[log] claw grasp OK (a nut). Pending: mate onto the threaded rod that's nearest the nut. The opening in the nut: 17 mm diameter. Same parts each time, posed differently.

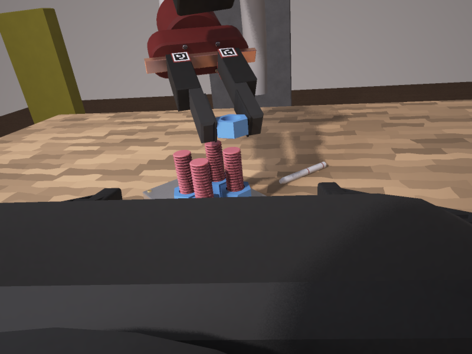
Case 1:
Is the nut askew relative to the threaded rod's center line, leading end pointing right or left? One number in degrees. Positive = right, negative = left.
-1

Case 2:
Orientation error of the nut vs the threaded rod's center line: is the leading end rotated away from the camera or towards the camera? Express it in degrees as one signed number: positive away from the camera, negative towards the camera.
-1

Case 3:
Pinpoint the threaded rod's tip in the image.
(231, 149)

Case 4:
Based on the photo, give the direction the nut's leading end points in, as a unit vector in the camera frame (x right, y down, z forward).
[0.08, 0.91, 0.41]

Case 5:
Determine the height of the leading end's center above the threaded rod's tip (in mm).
12 mm

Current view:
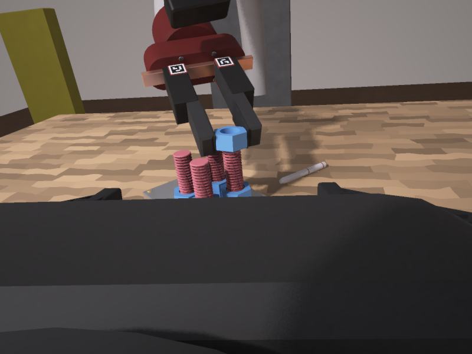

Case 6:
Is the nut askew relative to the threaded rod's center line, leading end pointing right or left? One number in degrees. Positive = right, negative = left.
-2

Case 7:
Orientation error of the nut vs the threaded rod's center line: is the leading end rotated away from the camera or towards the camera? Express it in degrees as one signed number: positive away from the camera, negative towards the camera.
0

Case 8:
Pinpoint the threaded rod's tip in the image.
(231, 149)

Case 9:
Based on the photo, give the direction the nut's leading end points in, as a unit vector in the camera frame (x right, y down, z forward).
[0.05, 0.90, 0.43]

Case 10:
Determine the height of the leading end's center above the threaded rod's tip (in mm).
3 mm
